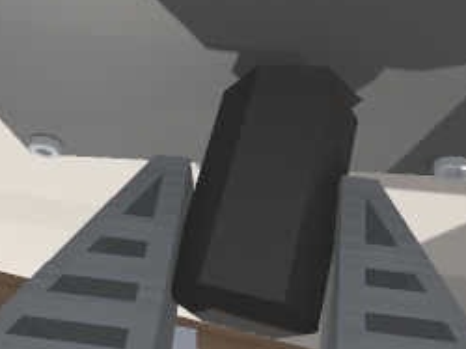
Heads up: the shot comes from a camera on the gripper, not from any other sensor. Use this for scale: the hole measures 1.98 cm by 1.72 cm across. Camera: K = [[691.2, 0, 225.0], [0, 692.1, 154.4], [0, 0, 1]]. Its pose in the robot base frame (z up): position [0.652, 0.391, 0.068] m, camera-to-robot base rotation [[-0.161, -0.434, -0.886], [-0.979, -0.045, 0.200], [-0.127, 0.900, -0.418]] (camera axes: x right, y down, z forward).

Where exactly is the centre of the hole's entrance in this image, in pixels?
[294, 97]
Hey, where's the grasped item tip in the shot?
[290, 105]
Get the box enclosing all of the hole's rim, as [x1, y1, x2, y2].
[231, 64, 358, 126]
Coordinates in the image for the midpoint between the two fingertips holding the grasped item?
[264, 181]
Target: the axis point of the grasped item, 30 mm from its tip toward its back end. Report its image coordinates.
[239, 310]
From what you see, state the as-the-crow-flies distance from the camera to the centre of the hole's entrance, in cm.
10.3 cm
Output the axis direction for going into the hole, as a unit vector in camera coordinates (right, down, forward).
[0.13, -0.90, 0.42]
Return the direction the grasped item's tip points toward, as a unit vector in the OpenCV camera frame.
[0.25, -0.85, 0.46]
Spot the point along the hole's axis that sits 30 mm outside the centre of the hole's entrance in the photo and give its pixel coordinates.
[274, 298]
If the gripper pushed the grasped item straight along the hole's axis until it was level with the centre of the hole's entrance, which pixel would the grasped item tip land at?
[292, 83]
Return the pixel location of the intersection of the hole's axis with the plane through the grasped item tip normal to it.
[292, 118]
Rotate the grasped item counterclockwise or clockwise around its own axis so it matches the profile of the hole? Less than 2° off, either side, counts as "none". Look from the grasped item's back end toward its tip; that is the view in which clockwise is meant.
Counterclockwise
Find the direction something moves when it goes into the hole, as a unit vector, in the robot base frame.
[0.00, 0.00, -1.00]
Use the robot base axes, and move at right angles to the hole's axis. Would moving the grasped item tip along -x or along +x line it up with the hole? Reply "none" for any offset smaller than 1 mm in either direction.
-x
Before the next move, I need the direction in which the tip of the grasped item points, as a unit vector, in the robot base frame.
[-0.07, -0.11, -0.99]
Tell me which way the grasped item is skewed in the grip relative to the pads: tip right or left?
Right
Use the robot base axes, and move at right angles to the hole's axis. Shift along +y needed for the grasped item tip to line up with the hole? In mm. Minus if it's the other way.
0
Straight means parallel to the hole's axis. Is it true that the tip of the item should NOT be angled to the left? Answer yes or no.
no
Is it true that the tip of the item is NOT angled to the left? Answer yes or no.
yes
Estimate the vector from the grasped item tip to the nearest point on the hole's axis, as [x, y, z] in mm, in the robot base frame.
[-3.8, 0.0, 0.0]
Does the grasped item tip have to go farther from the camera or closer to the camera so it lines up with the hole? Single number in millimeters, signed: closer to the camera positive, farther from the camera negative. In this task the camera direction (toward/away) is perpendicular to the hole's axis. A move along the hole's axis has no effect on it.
-4
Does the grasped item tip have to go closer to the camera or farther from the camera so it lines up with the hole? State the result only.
Farther
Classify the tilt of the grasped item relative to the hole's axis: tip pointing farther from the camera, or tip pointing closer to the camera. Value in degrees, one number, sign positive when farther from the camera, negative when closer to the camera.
+3
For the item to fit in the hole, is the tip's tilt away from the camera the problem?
Yes
